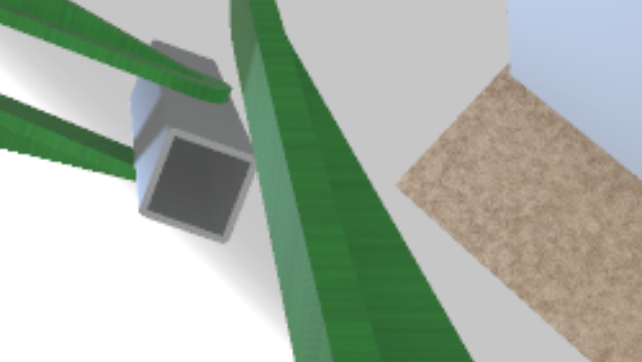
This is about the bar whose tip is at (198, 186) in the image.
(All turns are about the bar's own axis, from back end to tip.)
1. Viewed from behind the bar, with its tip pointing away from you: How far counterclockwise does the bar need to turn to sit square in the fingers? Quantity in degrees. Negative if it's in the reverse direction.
-4

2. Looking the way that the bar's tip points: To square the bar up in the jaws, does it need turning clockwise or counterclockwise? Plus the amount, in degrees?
4 degrees clockwise

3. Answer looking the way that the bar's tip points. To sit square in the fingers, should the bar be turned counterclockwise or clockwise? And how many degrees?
4 degrees clockwise

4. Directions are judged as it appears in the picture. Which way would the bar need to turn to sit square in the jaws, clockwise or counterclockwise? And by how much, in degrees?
4 degrees counterclockwise
